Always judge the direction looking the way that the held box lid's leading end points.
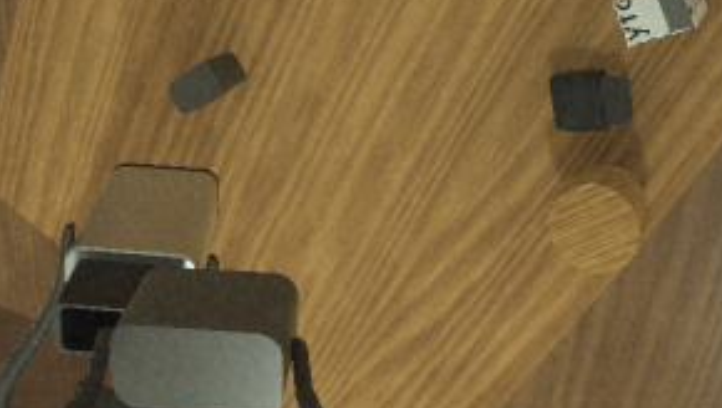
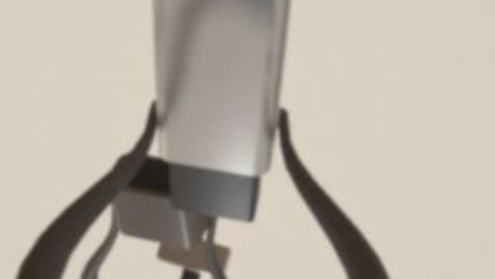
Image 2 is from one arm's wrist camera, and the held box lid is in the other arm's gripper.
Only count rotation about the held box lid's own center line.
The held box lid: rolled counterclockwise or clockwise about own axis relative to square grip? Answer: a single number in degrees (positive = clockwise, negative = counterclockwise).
-5
